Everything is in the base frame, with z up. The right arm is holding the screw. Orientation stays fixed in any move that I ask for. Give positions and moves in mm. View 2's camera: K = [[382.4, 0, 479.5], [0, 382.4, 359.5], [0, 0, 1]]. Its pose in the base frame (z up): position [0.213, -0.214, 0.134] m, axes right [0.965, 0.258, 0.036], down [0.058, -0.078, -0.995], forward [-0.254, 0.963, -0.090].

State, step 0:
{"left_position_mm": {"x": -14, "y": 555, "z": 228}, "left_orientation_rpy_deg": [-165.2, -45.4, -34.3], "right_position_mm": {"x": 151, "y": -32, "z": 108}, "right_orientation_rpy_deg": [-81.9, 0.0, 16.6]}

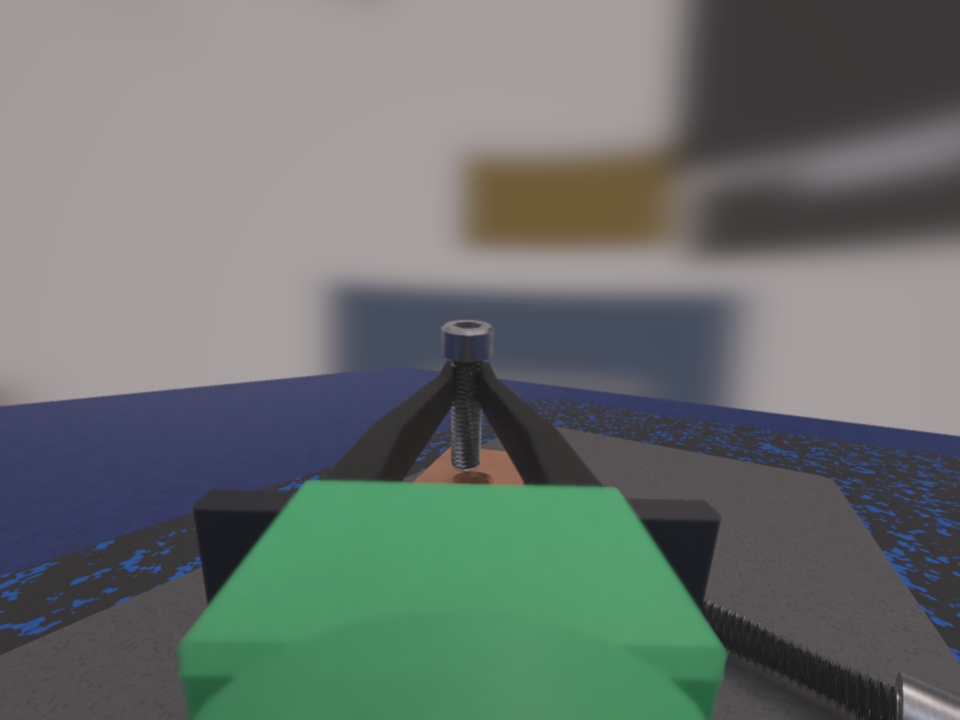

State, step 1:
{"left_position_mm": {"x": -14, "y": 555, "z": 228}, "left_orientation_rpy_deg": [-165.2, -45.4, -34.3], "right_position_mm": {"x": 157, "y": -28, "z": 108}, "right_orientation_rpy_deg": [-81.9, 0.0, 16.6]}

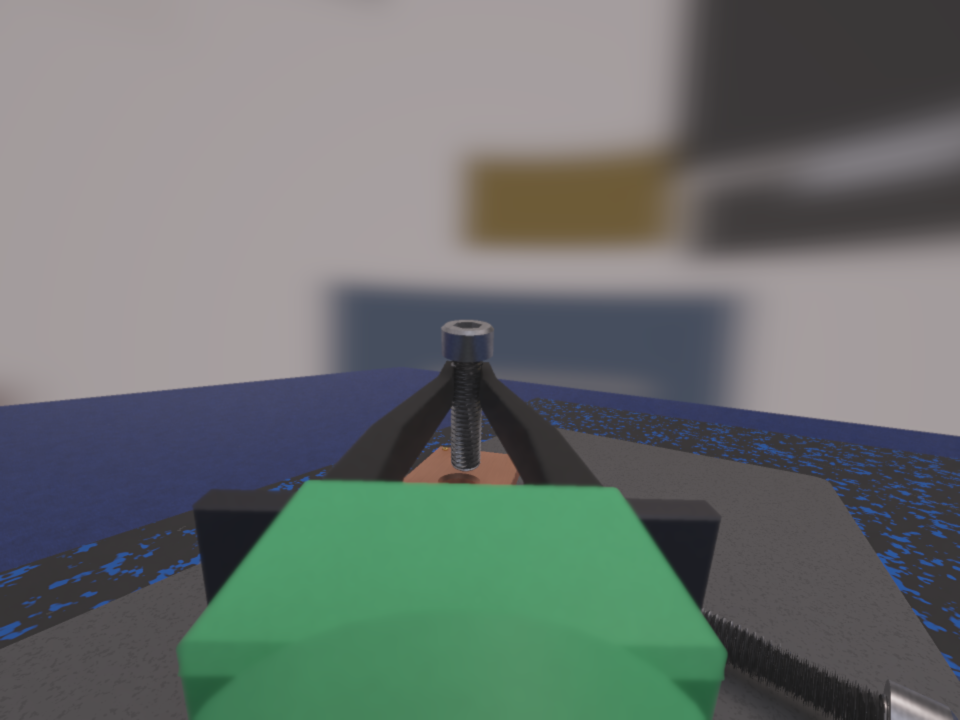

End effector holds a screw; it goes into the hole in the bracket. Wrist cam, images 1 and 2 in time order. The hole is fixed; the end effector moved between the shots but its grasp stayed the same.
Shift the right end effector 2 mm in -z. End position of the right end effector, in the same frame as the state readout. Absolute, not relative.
{"x": 157, "y": -28, "z": 106}
